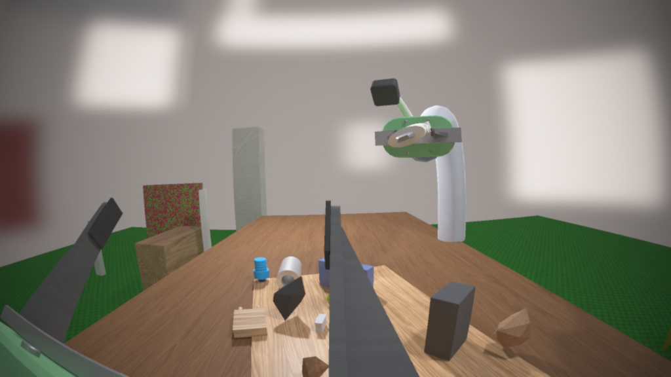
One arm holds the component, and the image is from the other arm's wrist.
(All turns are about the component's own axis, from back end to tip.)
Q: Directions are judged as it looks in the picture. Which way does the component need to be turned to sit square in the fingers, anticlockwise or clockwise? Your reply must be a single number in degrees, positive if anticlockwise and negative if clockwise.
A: -18
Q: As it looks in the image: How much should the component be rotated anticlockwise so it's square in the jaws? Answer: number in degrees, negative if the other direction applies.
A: -18
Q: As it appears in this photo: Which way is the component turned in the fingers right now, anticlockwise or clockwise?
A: anticlockwise
